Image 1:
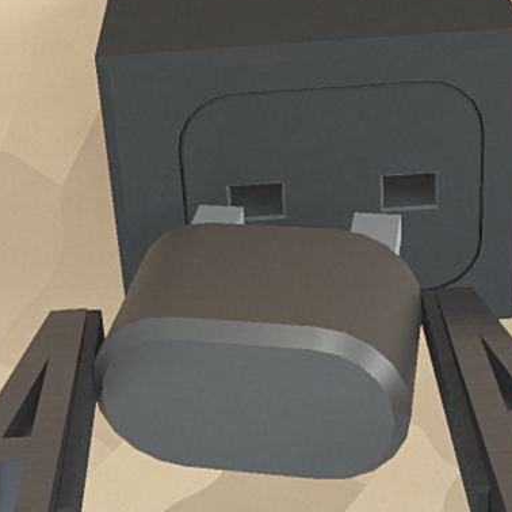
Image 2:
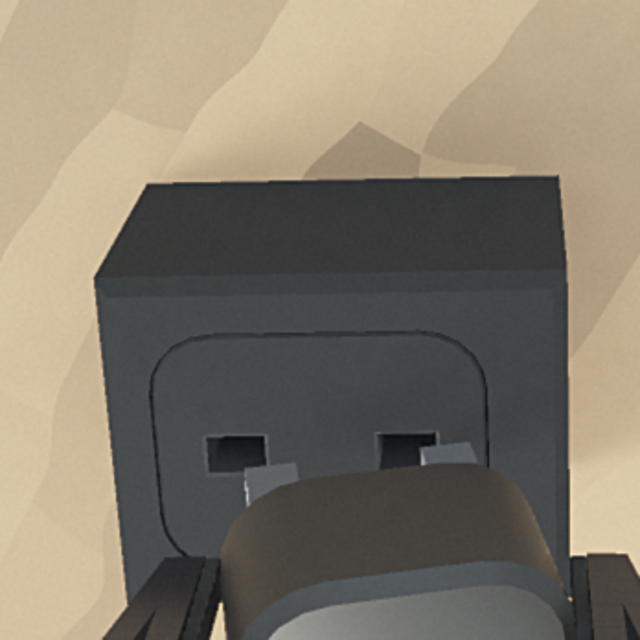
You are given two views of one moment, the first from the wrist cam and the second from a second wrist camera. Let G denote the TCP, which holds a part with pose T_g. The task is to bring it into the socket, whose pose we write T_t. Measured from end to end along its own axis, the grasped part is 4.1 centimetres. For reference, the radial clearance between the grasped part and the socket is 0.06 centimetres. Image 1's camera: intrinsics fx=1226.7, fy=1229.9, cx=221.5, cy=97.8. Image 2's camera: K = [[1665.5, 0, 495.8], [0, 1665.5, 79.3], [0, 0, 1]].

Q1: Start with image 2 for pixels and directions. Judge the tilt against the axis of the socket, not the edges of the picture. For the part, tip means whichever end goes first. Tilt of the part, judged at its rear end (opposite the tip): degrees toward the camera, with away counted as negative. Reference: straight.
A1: 2°
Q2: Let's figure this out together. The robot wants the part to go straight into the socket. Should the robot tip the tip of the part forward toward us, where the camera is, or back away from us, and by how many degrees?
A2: Forward toward us, 2 degrees.
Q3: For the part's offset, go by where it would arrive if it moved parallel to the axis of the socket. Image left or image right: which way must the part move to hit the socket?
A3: Image left
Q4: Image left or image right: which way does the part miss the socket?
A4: Image right
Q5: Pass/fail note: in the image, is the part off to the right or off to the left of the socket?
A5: Off to the right
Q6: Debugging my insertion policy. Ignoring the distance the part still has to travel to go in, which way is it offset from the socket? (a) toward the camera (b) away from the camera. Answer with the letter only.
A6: a
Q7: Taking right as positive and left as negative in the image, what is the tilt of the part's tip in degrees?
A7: -12°
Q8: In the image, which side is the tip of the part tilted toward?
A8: Left
